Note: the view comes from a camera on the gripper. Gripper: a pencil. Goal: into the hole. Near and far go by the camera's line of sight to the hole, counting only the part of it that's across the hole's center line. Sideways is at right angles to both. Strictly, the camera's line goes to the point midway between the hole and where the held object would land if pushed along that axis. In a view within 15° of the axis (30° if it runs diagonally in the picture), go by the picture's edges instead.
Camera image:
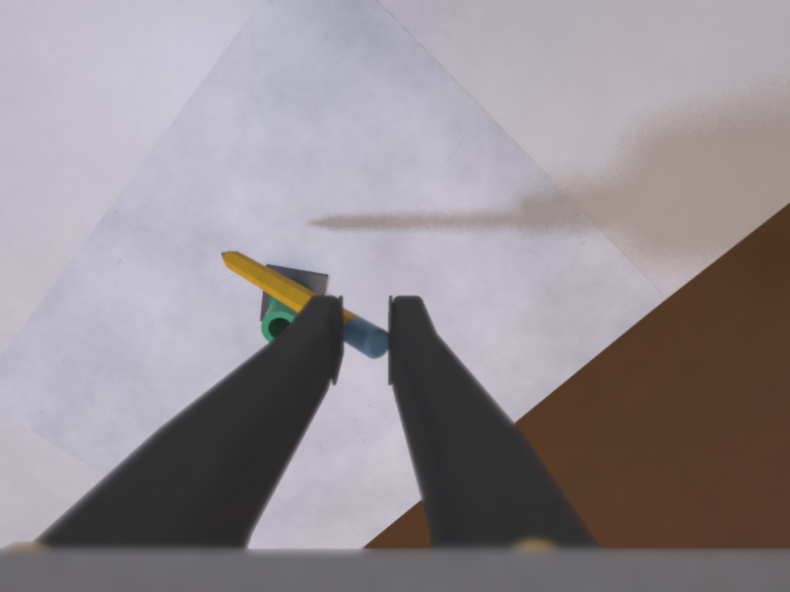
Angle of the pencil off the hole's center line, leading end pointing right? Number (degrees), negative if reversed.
-25
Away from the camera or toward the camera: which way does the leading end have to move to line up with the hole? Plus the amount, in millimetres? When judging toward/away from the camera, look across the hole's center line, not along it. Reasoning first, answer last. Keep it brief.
Leading end at (221, 253), hole at (280, 329)
Gap along the axis ≈ 28.4 mm
Pushed straight in, it lands at (238, 234)
Its miss has a component of 62.2 px toward the camera
Scale that way ≈ 1.81 px/mm
Offset = 62.2 / 1.81 = 34.4 mm
So: away, 34.4 mm
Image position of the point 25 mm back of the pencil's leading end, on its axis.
(241, 264)
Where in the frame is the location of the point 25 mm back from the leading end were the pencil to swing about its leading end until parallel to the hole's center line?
(203, 273)
